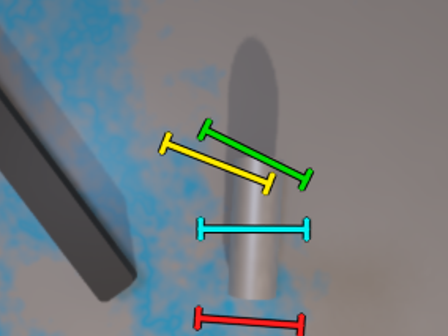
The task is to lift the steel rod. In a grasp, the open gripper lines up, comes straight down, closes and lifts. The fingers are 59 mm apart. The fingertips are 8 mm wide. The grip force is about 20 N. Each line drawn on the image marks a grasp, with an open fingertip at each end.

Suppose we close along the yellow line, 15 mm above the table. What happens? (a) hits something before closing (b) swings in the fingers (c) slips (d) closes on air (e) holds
a
